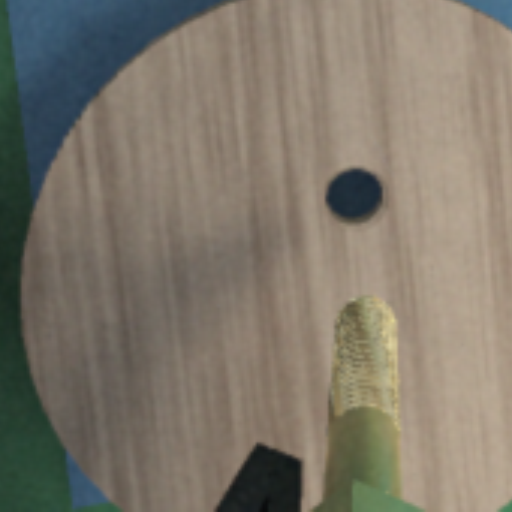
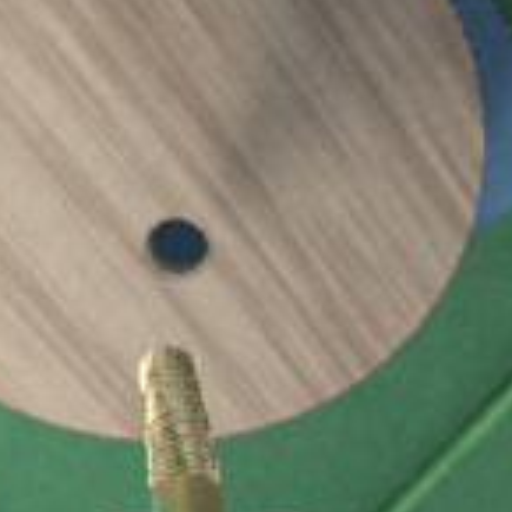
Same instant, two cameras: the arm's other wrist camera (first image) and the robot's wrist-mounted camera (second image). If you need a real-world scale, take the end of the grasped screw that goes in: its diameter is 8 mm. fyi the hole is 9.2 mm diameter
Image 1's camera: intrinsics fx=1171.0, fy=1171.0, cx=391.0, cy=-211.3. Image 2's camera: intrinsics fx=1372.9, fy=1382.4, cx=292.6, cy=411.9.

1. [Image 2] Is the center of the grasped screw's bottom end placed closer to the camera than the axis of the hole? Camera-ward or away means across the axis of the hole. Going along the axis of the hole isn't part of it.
yes

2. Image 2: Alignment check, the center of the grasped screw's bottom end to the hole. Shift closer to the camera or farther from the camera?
farther

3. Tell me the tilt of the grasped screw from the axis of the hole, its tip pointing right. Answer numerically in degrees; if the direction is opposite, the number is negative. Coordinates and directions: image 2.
-8.1

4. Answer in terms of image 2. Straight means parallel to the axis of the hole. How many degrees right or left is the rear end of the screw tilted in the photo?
8.1° right.
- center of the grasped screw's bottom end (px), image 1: (365, 324)
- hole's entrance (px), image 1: (355, 199)
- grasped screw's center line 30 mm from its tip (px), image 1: (363, 459)
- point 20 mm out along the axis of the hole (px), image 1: (369, 258)
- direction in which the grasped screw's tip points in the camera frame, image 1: [-0.01, -0.01, 1.00]
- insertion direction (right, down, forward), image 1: [-0.14, -0.08, 0.99]
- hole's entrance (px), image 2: (177, 249)
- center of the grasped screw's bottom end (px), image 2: (170, 369)
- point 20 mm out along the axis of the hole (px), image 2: (167, 318)
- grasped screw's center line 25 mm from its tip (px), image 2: (186, 489)
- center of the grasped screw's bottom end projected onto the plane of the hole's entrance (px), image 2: (188, 238)
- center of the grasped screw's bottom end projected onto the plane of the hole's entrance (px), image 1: (339, 205)

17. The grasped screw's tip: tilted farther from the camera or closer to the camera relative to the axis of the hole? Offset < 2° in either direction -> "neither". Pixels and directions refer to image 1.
farther
